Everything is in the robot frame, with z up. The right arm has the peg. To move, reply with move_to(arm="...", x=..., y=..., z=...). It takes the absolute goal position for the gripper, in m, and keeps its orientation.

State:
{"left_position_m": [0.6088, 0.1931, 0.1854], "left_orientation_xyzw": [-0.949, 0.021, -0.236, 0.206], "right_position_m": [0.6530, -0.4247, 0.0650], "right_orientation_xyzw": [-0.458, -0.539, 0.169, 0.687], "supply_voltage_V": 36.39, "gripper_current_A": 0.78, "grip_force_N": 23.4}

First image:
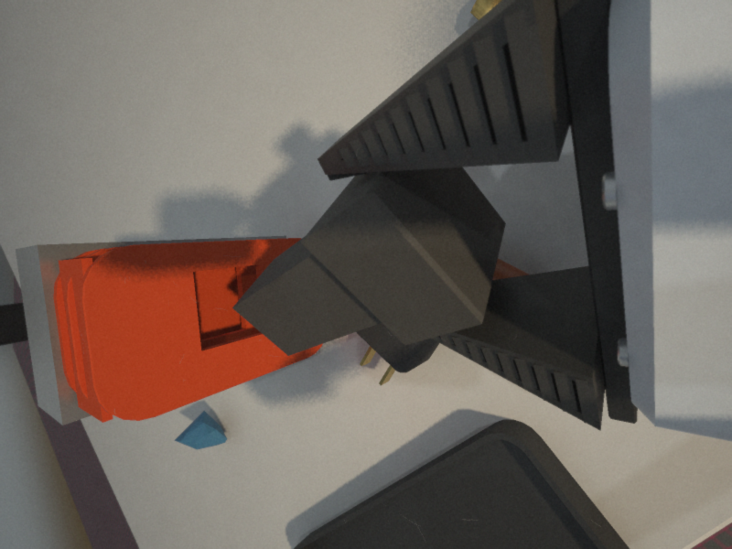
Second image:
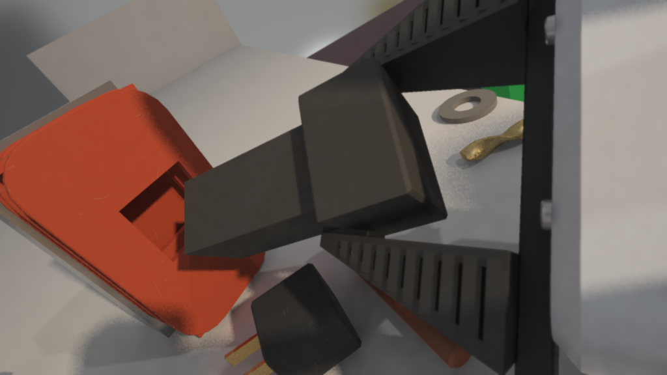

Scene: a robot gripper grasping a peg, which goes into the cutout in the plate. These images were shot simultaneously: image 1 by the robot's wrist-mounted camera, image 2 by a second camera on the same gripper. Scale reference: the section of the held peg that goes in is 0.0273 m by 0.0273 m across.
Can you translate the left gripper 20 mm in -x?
move_to(arm="left", x=0.5888, y=0.1931, z=0.1854)
